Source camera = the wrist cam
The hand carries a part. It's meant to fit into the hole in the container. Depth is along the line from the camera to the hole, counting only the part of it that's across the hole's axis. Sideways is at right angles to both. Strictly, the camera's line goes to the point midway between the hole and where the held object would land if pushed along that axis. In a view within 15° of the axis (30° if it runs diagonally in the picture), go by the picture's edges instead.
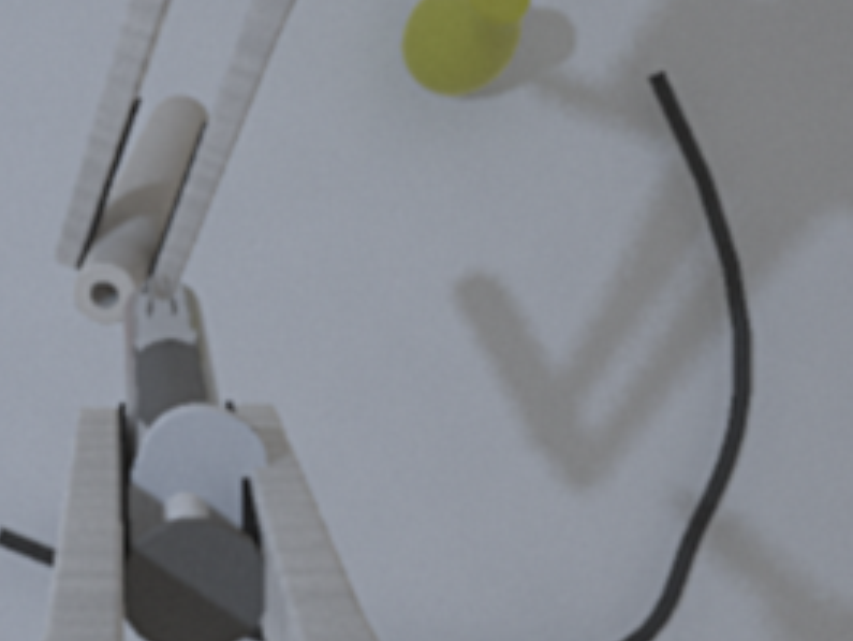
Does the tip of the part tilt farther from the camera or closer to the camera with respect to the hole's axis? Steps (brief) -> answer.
Tip at [158, 283]
50 mm back along its center line: [174, 415]
If it were straight, that would be at [96, 453]
The difference has a component of 59.6 px closer to the camera
At about 7.34 px/mm, that's 59.6 / 7.34 = 8.1 mm
Its tail end leans asin(8.1 / 50) = 9° that way, so its tip points farther from the camera
Answer: farther
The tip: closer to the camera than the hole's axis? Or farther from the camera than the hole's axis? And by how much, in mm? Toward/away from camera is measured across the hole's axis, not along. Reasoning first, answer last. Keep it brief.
Tip at [158, 283], hole at [104, 294]
Gap along the axis ≈ 21.3 mm
Pushed straight in, it lands at [178, 231]
Its miss has a component of 87.2 px closer to the camera
Scale that way ≈ 5.48 px/mm
Offset = 87.2 / 5.48 = 15.9 mm
Answer: closer, 15.9 mm
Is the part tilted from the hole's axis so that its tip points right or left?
left
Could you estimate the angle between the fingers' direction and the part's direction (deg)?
0°
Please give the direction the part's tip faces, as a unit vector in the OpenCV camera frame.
[-0.02, -0.36, 0.93]
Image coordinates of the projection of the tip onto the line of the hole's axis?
[79, 350]
